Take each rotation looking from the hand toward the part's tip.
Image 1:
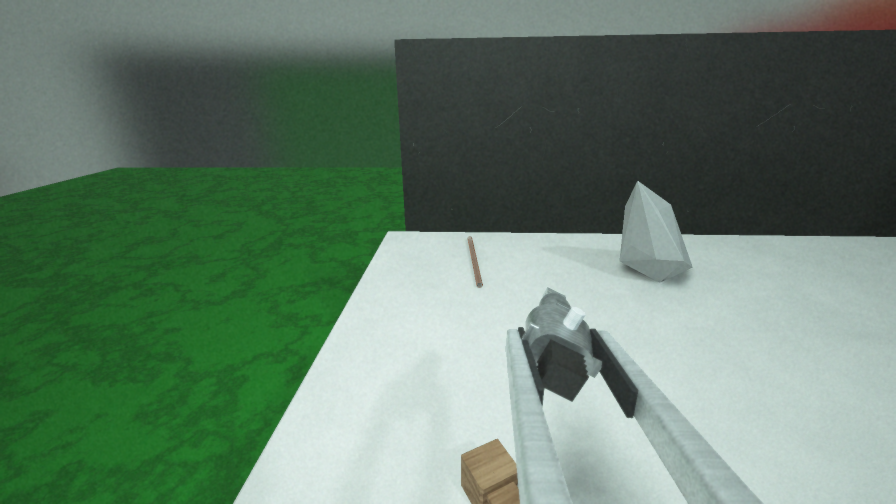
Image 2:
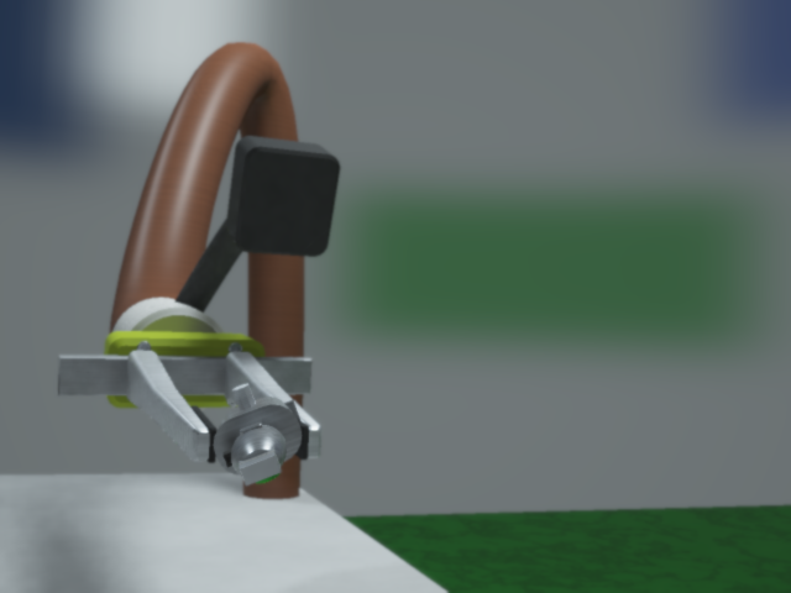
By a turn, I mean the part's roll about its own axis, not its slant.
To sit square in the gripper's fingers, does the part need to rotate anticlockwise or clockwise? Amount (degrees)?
Anticlockwise, 22.7°

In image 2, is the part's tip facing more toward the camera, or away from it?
Toward

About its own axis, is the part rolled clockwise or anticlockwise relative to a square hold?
Clockwise
